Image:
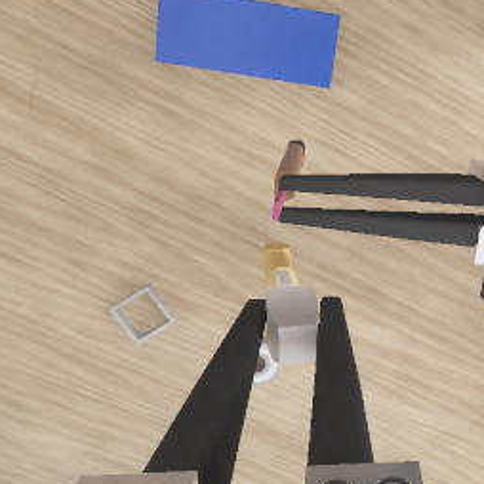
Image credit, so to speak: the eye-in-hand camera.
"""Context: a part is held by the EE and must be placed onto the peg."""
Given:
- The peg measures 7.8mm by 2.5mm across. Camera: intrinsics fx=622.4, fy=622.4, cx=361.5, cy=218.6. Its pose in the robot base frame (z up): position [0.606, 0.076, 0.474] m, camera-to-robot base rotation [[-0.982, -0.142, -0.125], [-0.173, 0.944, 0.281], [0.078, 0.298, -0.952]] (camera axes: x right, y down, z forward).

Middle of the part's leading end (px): [276, 261]
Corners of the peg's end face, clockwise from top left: [273, 201], [279, 202], [278, 220], [271, 220]
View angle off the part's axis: 16.4°
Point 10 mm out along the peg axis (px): [273, 218]
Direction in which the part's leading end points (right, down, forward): [-0.20, -0.21, 0.96]
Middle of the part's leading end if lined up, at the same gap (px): [270, 226]
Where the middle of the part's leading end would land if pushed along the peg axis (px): [281, 242]
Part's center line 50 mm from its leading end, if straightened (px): [259, 322]

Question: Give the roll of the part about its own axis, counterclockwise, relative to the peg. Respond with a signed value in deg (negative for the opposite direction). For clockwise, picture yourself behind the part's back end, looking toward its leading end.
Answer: 6.9

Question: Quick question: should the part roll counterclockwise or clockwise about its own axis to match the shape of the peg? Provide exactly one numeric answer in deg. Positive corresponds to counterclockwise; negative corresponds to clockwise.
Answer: -6.9

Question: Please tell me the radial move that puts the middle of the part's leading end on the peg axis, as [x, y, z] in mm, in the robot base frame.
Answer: [3.8, -12.9, -0.1]

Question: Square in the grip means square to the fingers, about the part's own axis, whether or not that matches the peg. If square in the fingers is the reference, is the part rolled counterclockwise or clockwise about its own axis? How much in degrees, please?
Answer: Clockwise, 1.3°

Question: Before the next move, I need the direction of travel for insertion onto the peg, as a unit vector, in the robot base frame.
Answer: [-0.04, 0.00, -1.00]

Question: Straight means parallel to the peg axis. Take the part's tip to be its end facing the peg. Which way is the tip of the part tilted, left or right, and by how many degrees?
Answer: Left, 7.8 degrees

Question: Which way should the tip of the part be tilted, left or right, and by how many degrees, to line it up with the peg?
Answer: Right, 7.8 degrees

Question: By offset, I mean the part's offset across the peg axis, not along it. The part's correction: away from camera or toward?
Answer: Toward the camera.

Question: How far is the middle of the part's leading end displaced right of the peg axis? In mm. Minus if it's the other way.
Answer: 6

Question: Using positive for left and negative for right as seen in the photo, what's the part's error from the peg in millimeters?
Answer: -6 mm

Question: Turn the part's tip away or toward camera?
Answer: toward

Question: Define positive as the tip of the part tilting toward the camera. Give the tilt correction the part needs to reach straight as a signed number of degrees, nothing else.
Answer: 7.4

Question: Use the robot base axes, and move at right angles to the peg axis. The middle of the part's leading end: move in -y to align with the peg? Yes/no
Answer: Yes

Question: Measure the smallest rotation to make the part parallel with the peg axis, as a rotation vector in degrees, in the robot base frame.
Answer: [-6, 9, 0]

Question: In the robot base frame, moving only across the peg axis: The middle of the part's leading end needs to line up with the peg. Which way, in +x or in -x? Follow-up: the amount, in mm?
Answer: +x, 4 mm
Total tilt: 10.7°
